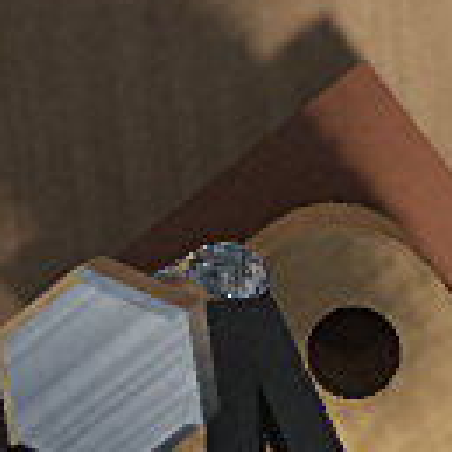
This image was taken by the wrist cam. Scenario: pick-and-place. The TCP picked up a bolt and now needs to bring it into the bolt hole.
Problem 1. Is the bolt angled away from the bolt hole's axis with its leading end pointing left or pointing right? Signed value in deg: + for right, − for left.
7
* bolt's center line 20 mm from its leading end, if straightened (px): (212, 314)
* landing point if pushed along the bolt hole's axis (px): (227, 284)
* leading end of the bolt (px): (226, 286)

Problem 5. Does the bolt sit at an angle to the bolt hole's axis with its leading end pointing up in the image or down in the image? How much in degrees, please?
1° up

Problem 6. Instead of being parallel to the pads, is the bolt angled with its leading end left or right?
right
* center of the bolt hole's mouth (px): (353, 352)

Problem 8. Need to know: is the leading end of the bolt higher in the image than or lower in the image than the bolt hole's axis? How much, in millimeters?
5.9 mm higher

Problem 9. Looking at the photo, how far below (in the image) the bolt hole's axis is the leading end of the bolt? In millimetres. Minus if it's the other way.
-5.9
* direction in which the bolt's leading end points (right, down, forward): [0.21, -0.18, 0.96]

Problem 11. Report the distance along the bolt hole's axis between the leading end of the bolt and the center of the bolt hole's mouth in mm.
Hard to tell from nearly end-on: about 0 to 17 mm. A look from the side would help.
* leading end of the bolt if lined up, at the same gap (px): (353, 355)
